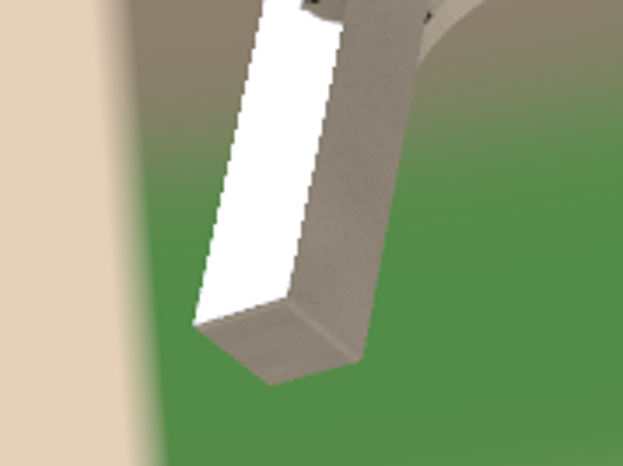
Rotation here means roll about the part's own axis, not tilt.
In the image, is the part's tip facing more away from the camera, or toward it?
Toward
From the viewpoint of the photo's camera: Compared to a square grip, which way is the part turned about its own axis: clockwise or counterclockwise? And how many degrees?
10° counterclockwise
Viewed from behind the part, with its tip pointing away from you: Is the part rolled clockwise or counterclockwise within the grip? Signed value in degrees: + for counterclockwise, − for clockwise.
-10
